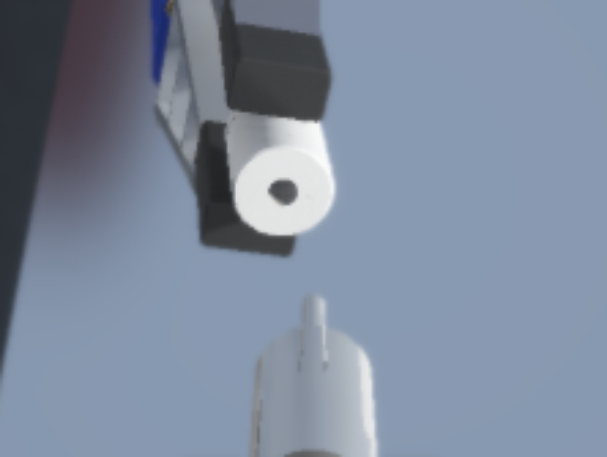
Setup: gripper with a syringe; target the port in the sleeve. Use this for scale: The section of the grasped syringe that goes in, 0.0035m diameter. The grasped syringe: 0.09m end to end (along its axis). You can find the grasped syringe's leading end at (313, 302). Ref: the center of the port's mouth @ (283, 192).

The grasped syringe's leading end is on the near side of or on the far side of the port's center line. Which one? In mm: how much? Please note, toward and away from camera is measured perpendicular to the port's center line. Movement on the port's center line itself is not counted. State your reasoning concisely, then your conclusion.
Tip at (313, 302), port at (283, 192)
Gap along the axis ≈ 42.3 mm
Pushed straight in, it lands at (288, 166)
Its miss has a component of 25.0 px to the near side
Scale that way ≈ 5.52 px/mm
Offset = 25.0 / 5.52 = 4.5 mm
Answer: 4.5 mm to the near side
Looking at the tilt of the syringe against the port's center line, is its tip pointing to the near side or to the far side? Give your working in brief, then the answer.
If it were straight, the syringe would be seen about 32° from end-on
It's seen about 26° from end-on
Its rear end leans 32 - 26 = 6° to the near side, so its tip points to the far side
Answer: far side
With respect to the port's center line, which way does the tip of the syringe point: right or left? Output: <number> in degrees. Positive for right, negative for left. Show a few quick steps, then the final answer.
Tip at (313, 302)
30 mm back along its center line: (312, 412)
If it were straight, that would be at (336, 432)
The difference has a component of 20.2 px left
At about 8.38 px/mm, that's 20.2 / 8.38 = 2.4 mm
Its rear end leans asin(2.4 / 30) = 5° that way, so its tip points right
Answer: 5
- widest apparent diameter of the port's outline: 31 px
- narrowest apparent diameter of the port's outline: 27 px
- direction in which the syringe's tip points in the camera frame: [-0.03, -0.37, 0.93]
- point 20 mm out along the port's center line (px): (293, 253)
